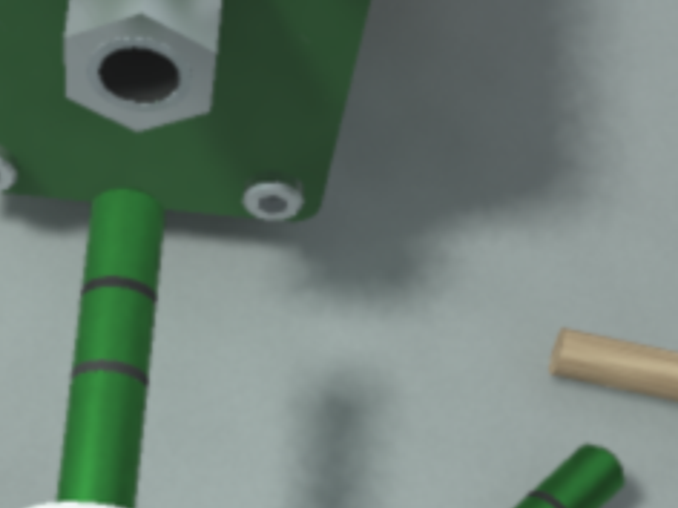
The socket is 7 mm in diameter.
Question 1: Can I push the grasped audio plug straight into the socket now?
Not yet. Swing the grasped audio plug's back end 3° towards the camera, pivoting on its tip. Move the grasped audio plug 3.5 mm towards the camera. Then slide it straight in.
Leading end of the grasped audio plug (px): (129, 201)
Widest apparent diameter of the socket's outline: 83 px
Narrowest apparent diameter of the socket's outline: 57 px
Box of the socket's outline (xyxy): [98, 46, 180, 103]
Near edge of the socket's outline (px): (142, 46)
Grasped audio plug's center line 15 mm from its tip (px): (111, 361)
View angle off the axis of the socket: 50°
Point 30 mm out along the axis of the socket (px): (103, 387)
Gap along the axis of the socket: 10.2 mm
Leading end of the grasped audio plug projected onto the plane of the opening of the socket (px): (140, 104)
